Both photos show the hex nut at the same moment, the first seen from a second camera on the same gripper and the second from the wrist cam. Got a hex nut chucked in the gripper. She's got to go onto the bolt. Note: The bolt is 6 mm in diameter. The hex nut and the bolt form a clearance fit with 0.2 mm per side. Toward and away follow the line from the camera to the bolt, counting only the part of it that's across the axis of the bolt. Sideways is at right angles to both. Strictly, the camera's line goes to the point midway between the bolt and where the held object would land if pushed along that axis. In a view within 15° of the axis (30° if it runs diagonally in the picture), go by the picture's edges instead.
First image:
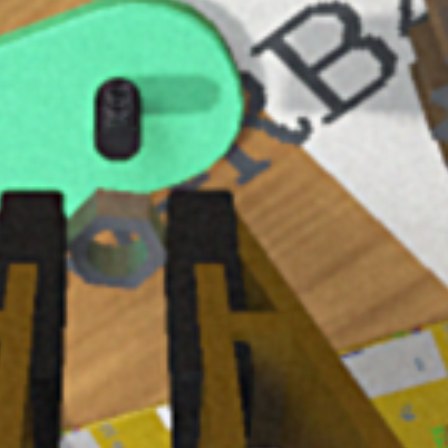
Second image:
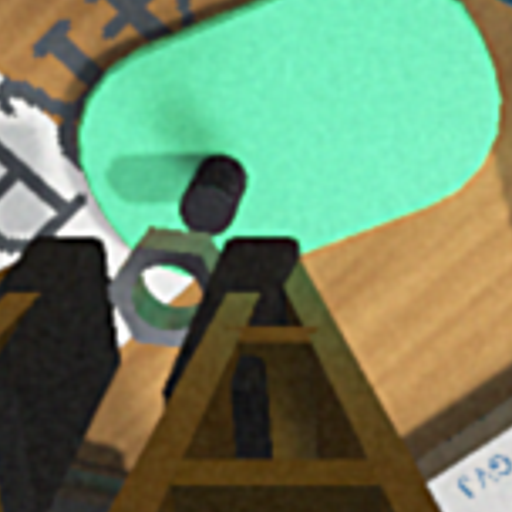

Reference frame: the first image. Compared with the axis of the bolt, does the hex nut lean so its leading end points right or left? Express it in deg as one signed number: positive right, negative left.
0
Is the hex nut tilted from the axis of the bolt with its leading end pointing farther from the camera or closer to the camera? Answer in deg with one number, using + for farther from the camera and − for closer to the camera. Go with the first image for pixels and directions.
0
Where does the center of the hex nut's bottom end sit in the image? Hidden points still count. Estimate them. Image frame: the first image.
(116, 223)
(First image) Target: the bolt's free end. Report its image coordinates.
(117, 143)
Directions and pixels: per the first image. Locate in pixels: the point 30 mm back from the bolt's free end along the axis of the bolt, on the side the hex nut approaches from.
(118, 314)
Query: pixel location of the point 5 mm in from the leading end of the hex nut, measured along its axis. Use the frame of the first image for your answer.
(116, 252)
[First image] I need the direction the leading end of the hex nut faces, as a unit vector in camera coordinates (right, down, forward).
[0.05, -0.62, 0.78]
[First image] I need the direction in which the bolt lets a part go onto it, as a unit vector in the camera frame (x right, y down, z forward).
[0.05, -0.62, 0.78]
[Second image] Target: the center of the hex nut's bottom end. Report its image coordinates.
(178, 275)
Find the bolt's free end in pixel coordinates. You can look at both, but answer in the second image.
(206, 212)
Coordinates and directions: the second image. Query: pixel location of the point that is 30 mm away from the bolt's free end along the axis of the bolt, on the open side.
(142, 345)
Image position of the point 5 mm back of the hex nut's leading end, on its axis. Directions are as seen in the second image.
(167, 298)
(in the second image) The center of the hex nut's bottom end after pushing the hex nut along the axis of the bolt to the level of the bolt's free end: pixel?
(207, 213)
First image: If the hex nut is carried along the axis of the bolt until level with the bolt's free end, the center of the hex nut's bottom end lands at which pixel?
(116, 142)
